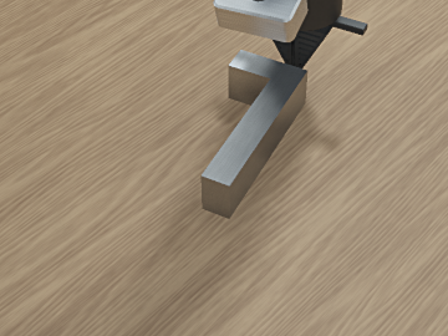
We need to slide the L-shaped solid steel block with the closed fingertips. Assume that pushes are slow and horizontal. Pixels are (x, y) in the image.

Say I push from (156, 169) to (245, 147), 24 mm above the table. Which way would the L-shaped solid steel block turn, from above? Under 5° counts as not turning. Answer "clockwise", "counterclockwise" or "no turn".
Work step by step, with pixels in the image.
In the image, it goes mostly right.
The center of mass is at (256, 124). Projected to the push's height, it's at (256, 117).
The push's line passes below the center of mass.
Pushing right, below the center of mass, turns it counterclockwise.
Answer: counterclockwise
